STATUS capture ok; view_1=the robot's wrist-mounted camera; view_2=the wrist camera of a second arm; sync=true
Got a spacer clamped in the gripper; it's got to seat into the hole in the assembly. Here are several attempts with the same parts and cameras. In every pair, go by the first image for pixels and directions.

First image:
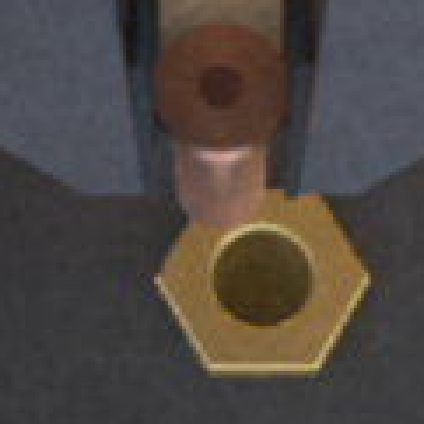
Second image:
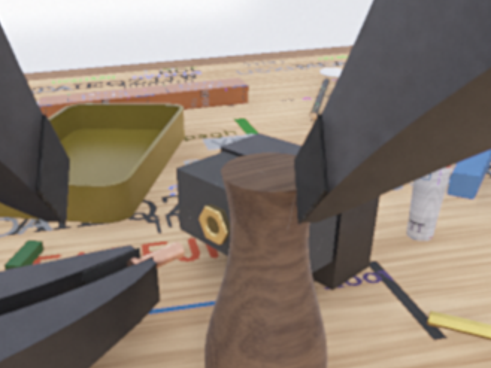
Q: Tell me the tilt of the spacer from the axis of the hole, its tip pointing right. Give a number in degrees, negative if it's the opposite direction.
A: 0
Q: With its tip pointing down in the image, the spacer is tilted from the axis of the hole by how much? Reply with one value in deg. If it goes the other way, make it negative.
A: 0
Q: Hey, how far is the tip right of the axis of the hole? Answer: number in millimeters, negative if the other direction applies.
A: -3.5
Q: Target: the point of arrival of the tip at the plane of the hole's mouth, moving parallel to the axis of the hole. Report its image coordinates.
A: (220, 259)

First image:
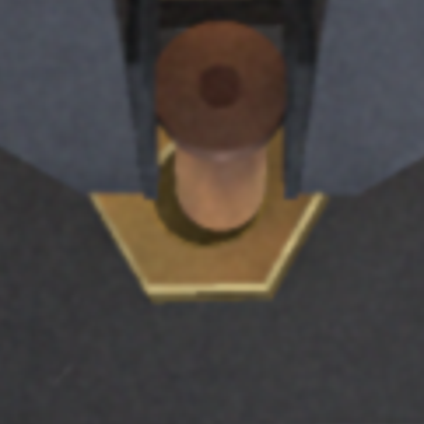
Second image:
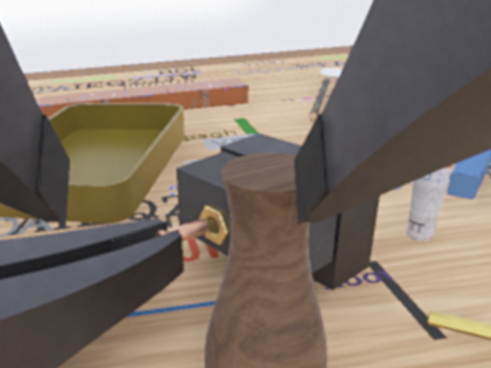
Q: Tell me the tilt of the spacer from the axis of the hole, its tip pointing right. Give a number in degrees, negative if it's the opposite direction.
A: -5
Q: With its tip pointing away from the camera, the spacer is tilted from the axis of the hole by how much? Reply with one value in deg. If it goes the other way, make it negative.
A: 2
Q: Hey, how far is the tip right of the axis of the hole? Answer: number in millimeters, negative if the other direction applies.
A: 1.0
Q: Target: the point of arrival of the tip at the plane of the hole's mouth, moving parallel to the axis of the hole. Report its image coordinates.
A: (224, 199)
